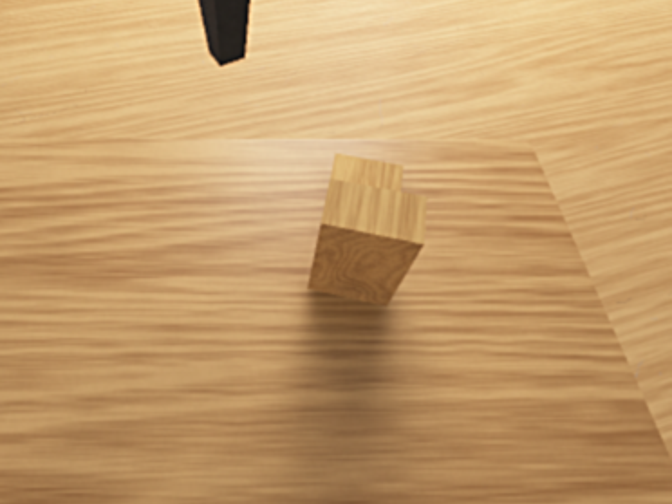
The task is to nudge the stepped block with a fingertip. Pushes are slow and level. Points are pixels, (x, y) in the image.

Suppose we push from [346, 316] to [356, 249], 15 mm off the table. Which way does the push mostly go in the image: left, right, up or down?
up

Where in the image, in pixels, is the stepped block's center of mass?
[361, 235]

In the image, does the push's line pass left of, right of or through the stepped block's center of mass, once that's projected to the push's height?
Through it

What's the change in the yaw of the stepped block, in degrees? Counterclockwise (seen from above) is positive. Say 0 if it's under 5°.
0
